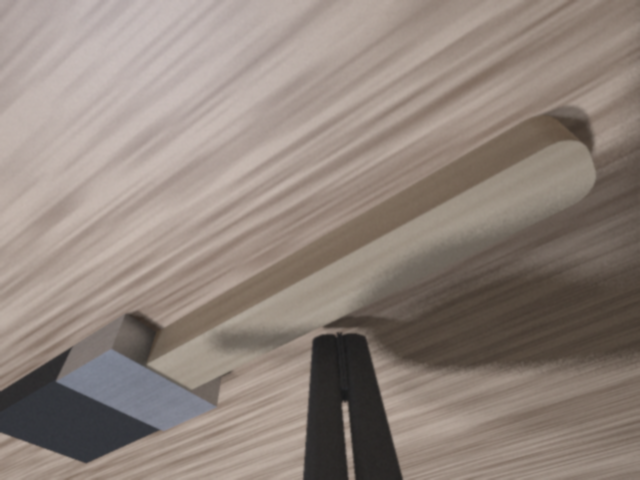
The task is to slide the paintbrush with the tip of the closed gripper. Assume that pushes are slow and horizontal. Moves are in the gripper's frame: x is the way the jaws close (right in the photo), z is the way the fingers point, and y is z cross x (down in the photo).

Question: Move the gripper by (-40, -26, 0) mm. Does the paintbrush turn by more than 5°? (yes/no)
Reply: yes

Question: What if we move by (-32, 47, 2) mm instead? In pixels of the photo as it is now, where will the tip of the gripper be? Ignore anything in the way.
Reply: (249, 412)

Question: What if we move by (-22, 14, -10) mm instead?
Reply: (268, 397)
